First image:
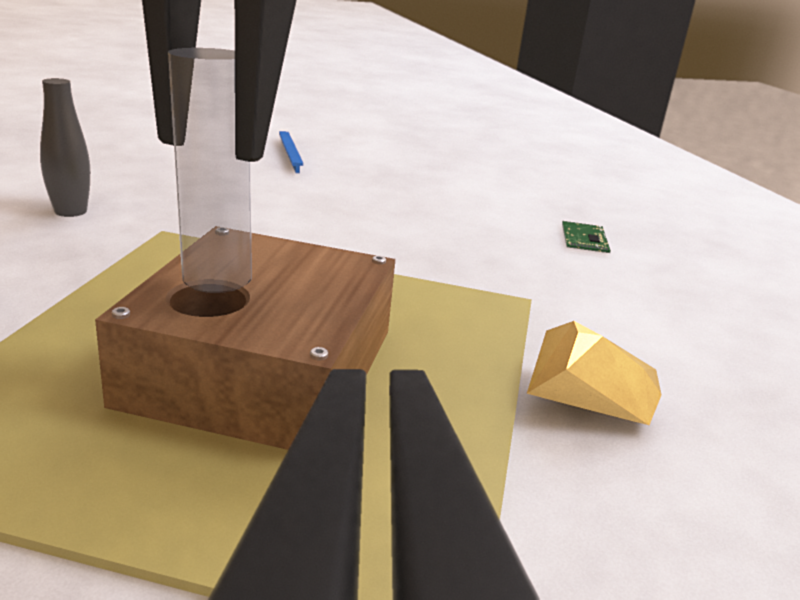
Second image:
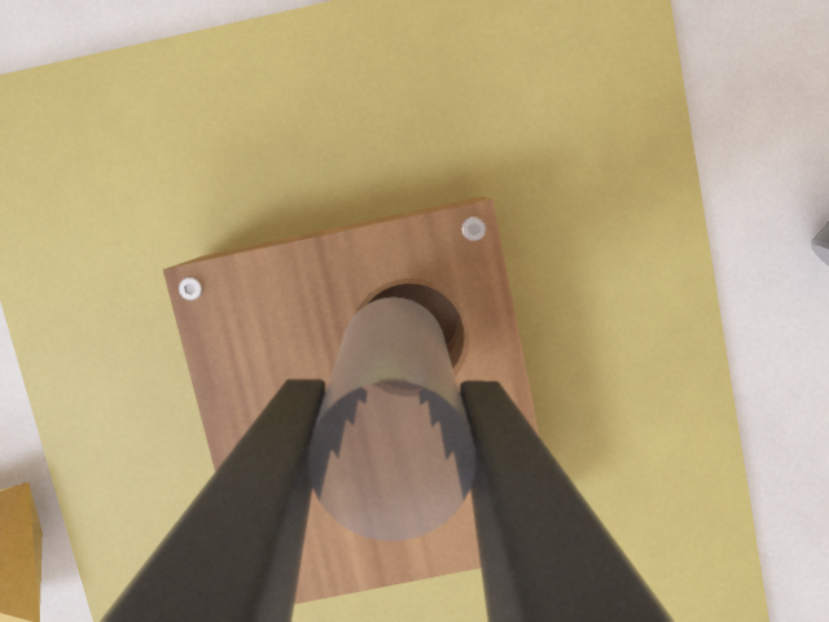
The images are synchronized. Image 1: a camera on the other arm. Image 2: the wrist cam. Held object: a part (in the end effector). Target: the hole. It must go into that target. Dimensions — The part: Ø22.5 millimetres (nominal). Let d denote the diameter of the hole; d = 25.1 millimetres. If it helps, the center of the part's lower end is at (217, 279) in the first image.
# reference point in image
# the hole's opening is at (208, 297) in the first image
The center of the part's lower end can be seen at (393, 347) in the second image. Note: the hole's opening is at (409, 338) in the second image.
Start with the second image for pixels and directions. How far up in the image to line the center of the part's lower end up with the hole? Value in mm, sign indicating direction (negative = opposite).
0.6
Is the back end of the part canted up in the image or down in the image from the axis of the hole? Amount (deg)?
Down, 0.7°
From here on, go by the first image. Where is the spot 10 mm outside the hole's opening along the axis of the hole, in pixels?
(207, 270)
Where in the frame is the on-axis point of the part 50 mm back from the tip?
(211, 129)
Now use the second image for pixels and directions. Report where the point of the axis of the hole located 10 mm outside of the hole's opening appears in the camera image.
(409, 347)
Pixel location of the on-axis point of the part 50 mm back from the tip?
(392, 414)
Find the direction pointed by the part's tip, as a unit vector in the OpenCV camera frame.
[-0.03, -0.16, 0.99]
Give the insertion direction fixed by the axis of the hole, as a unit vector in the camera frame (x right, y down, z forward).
[0.01, -0.15, 0.99]
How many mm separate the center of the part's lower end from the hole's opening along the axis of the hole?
7.3 mm
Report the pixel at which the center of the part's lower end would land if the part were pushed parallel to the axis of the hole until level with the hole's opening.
(394, 340)
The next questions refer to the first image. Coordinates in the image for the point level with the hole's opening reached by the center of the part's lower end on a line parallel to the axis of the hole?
(217, 299)
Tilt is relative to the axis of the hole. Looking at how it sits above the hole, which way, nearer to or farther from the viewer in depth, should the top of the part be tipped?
Toward the viewer
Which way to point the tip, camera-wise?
Away from the camera.
